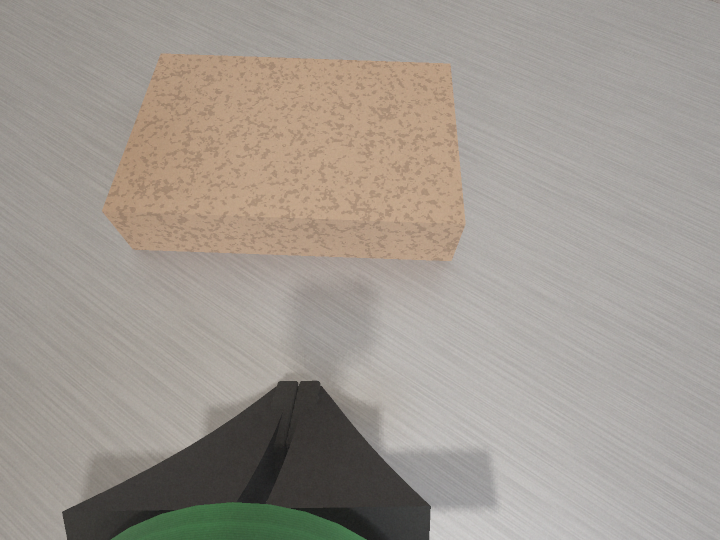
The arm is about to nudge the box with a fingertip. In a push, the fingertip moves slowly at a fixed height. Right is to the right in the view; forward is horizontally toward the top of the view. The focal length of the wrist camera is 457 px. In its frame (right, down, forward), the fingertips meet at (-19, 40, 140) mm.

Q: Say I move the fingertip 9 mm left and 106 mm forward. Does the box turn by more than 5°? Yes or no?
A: No

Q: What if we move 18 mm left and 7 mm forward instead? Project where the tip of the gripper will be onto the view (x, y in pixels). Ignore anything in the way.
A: (245, 378)

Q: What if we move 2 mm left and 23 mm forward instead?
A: (299, 328)

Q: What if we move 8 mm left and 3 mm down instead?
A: (276, 402)
